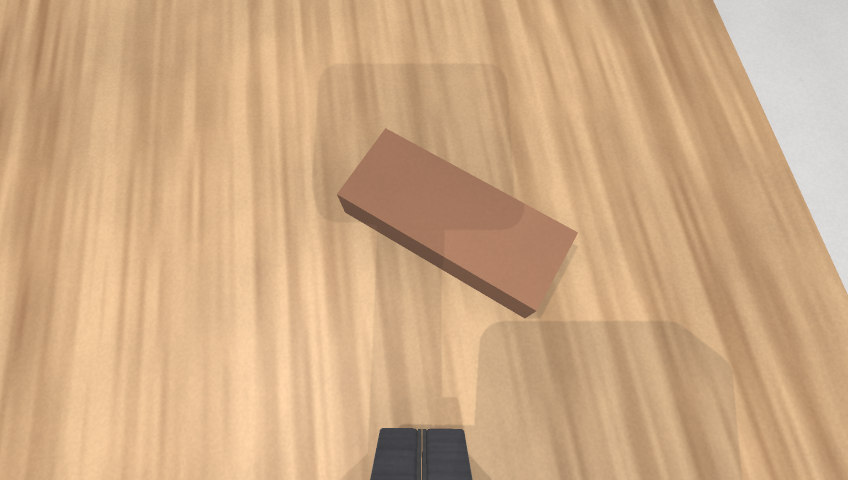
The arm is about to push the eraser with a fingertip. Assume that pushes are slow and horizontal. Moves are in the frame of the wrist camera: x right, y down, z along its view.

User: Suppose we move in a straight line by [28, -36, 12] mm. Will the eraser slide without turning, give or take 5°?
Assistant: No
